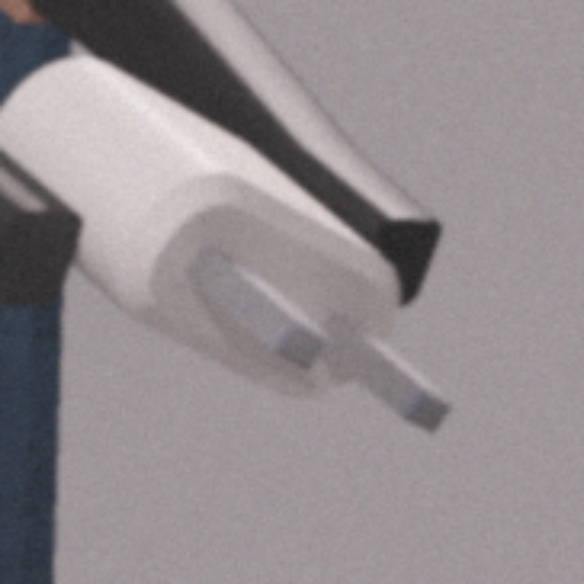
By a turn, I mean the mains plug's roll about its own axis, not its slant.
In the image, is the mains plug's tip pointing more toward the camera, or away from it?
toward
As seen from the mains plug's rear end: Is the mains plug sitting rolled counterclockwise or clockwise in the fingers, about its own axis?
counterclockwise
